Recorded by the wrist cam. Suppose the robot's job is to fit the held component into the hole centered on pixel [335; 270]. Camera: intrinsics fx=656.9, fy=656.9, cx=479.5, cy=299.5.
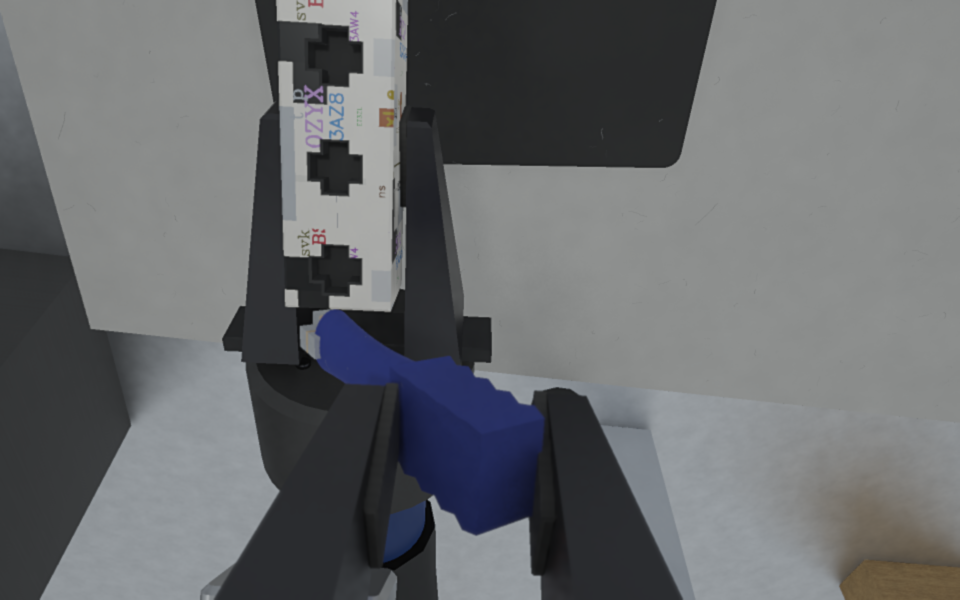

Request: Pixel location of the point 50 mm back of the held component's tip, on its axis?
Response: (421, 408)

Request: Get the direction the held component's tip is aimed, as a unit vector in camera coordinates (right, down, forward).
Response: [-0.55, -0.24, 0.80]

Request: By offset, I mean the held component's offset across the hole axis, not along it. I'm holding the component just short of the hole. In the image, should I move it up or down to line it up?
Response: up

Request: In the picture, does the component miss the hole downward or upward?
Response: It misses downward in the picture.

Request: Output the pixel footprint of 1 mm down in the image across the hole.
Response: 3.7

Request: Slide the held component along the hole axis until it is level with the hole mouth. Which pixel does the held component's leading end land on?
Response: (336, 312)

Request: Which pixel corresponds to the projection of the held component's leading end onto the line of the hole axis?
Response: (321, 286)

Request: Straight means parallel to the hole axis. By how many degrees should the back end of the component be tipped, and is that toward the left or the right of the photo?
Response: 33°, toward the left.

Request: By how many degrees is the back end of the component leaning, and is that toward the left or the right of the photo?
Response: 33°, toward the right.

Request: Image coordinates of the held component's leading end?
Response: (322, 332)

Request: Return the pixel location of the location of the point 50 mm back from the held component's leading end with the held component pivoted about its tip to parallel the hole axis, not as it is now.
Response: (259, 427)

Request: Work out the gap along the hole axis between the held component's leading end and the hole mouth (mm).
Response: 16.6 mm

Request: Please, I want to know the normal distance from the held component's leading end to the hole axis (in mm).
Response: 11.5 mm
